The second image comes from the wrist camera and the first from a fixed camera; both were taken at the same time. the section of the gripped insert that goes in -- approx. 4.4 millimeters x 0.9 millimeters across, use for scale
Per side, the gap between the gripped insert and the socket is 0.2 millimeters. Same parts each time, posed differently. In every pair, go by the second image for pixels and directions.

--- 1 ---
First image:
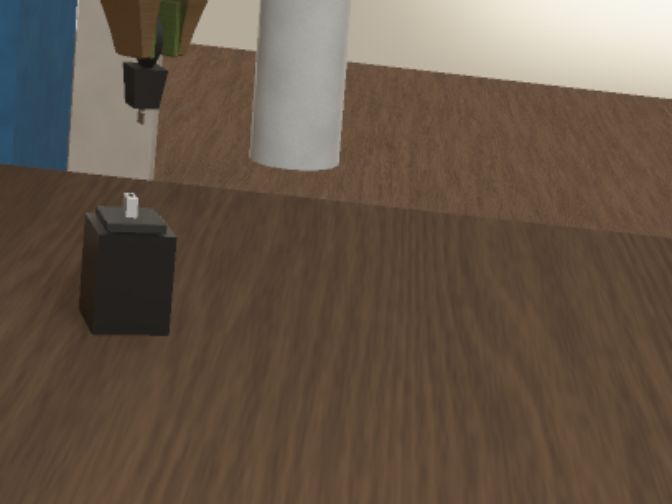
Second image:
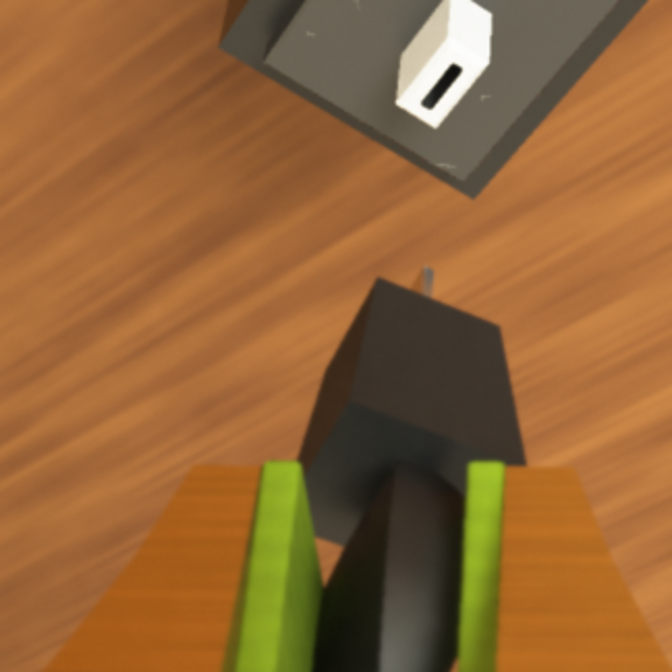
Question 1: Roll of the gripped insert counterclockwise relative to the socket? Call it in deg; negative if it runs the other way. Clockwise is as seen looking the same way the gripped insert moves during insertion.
+9
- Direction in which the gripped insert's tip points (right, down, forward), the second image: [0.01, -0.80, 0.61]
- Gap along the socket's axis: 24 mm

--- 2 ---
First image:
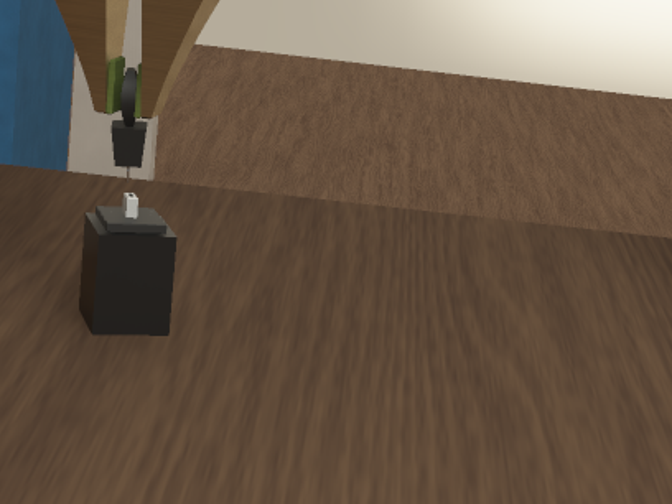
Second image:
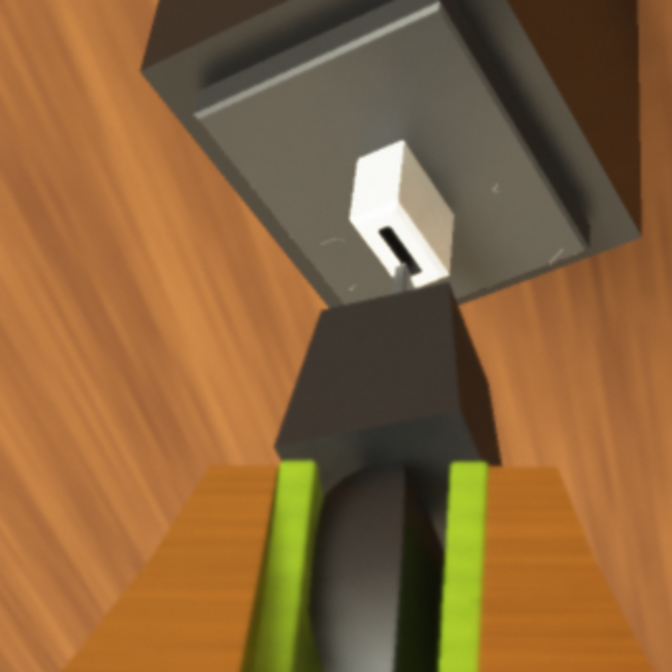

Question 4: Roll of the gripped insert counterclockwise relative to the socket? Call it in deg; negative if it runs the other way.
-12
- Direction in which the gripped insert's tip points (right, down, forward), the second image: [0.00, -0.80, 0.60]
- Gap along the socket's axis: 5 mm

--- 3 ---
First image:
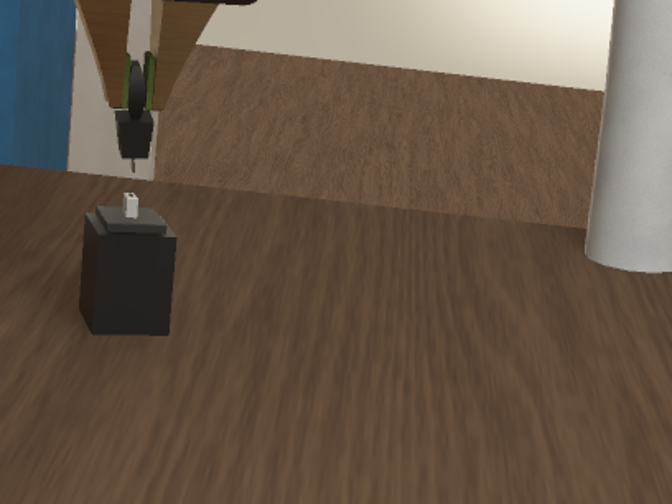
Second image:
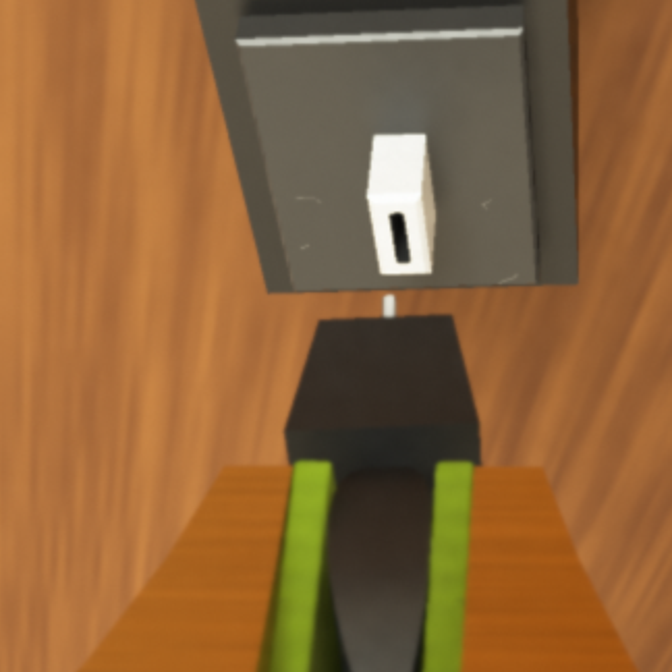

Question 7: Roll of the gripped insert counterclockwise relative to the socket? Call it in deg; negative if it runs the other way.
-3
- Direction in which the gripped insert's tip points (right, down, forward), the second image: [-0.05, -0.72, 0.69]
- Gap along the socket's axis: 8 mm
